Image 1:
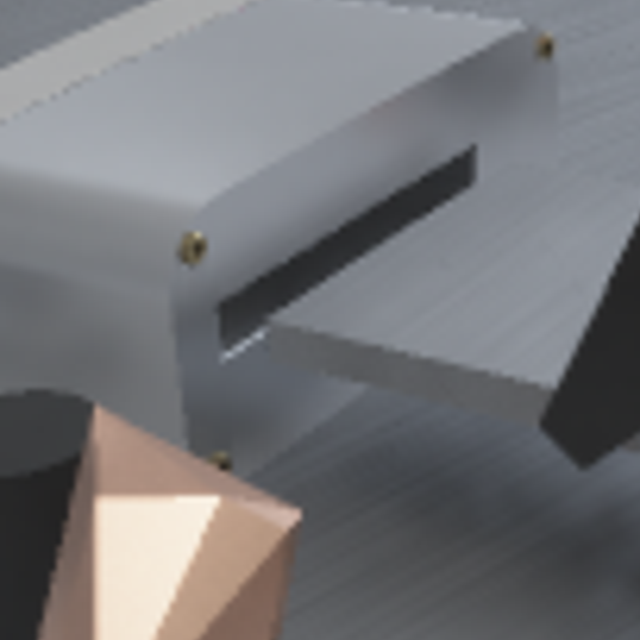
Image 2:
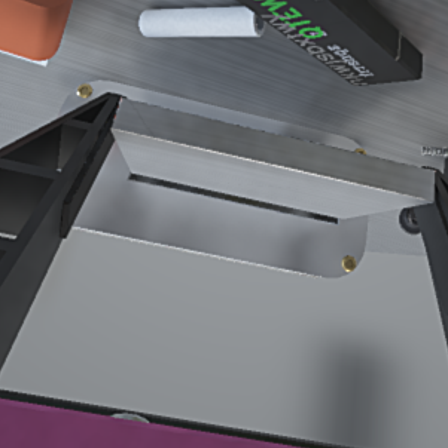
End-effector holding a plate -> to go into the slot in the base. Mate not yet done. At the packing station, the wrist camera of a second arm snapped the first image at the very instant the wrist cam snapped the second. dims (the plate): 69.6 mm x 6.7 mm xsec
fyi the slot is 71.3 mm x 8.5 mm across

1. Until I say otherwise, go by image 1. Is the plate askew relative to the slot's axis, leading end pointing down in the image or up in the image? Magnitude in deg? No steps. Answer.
0.0°
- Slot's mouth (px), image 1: [358, 243]
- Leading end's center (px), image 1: [398, 252]
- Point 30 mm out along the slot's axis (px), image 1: [522, 277]
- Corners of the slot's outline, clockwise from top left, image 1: [219, 305], [475, 146], [477, 191], [224, 357]
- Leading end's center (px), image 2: [242, 185]
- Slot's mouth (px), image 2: [238, 189]
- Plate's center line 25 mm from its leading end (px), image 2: [254, 174]
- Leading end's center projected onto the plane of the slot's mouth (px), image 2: [239, 188]
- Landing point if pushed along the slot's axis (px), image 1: [358, 244]
